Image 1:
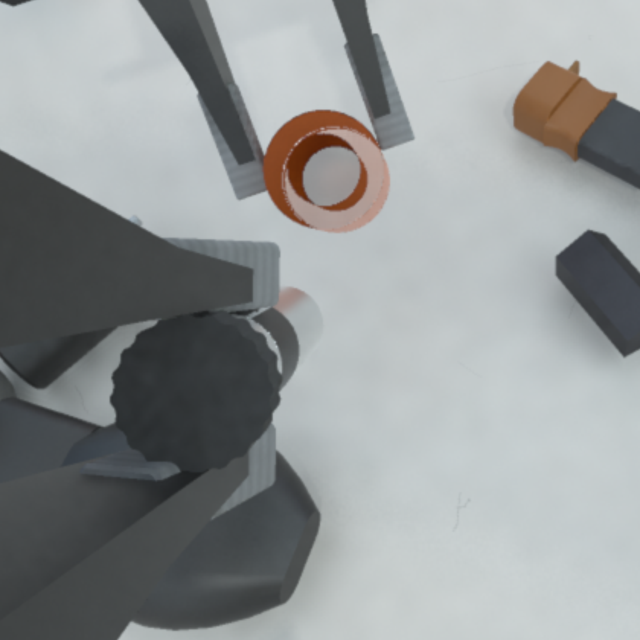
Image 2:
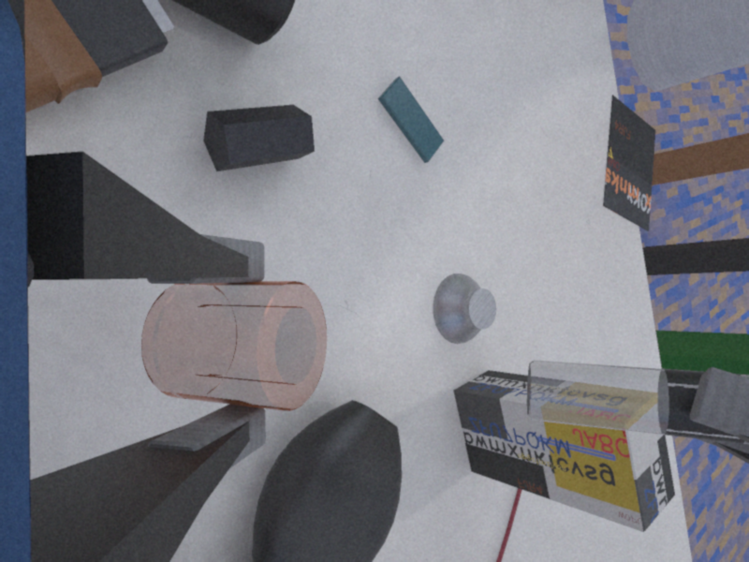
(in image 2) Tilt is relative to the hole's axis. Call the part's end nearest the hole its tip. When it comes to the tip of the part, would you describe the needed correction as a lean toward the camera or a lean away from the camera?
Away

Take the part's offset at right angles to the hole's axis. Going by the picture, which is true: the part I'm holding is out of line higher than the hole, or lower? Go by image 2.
lower

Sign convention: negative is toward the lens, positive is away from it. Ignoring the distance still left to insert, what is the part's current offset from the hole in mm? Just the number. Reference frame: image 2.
34
